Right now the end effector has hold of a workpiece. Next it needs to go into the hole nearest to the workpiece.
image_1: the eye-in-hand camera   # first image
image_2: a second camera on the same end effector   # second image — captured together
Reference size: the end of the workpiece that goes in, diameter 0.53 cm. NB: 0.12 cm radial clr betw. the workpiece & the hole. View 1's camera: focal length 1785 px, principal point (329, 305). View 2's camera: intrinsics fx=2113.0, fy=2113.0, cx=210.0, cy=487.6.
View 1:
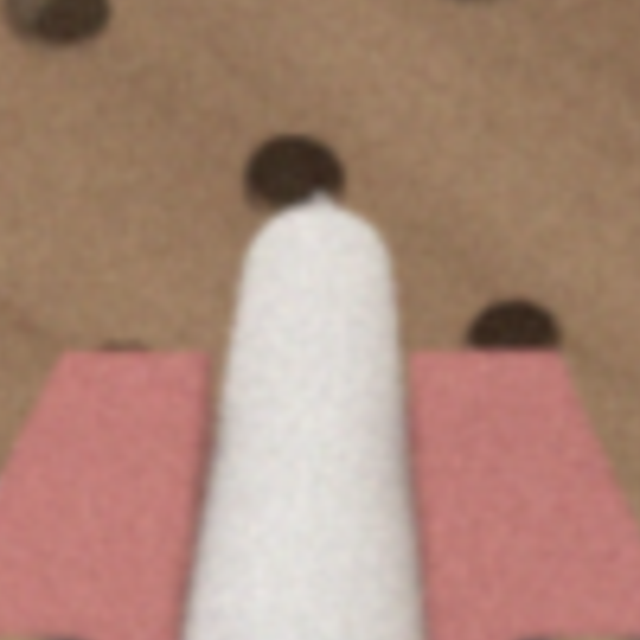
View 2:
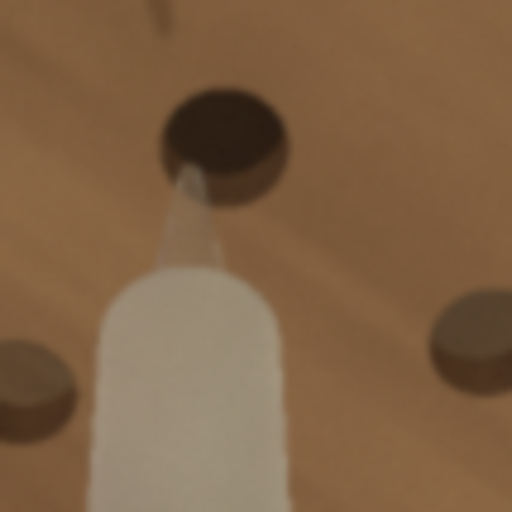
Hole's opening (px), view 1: (293, 183)
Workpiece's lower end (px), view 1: (320, 200)
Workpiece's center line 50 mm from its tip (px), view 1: (310, 488)
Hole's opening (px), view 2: (224, 149)
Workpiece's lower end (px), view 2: (190, 171)
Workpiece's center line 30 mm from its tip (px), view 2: (188, 479)
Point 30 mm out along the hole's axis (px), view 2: (229, 397)
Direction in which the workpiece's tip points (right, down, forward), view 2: [0.00, -0.61, 0.80]
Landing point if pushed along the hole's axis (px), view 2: (190, 147)
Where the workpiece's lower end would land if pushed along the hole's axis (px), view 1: (320, 184)
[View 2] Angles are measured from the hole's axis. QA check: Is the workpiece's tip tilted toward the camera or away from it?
The tip is tilted 5.0° toward the camera.
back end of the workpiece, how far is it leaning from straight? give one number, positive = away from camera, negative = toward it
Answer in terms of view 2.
+5.0°
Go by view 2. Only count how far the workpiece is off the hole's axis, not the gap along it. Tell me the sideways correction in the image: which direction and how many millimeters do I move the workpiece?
Right, 2 mm
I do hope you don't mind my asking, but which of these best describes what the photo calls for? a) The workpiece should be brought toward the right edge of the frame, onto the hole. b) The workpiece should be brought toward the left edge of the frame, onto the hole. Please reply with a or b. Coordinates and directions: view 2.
a
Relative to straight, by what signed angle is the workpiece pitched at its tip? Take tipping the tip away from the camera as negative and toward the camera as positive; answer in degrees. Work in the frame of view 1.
-5.0°
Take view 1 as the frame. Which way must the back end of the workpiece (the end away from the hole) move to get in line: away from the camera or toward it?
Away from the camera
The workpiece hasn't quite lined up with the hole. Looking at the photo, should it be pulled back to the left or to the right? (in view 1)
It should be pulled back to the left.
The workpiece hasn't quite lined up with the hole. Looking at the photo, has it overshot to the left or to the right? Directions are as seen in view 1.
It has overshot to the right.
